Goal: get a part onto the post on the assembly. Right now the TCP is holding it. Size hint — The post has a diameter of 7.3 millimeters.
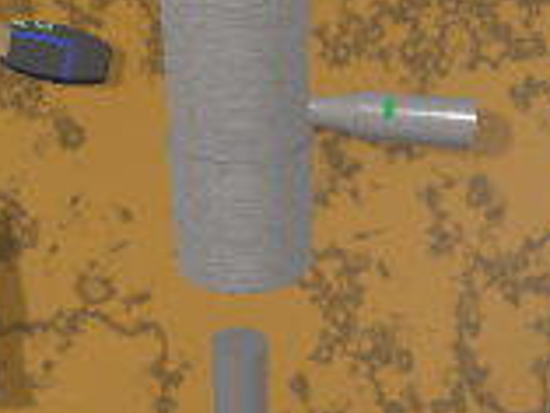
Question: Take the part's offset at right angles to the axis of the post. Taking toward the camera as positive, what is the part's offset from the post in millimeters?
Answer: -1 mm

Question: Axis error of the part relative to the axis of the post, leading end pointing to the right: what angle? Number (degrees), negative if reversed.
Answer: 1.4
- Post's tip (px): [239, 341]
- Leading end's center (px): [245, 260]
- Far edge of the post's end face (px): [239, 326]
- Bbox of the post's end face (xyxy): [211, 326, 267, 357]
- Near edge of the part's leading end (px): [246, 295]
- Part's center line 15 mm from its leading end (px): [240, 142]
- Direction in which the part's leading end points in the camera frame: [0.02, 0.77, 0.63]
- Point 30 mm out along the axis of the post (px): [235, 111]
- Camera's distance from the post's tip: 12.6 cm

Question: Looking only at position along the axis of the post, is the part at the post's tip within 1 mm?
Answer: No
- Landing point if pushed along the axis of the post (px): [246, 336]
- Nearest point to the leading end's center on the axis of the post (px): [238, 265]
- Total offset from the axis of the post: 2 mm
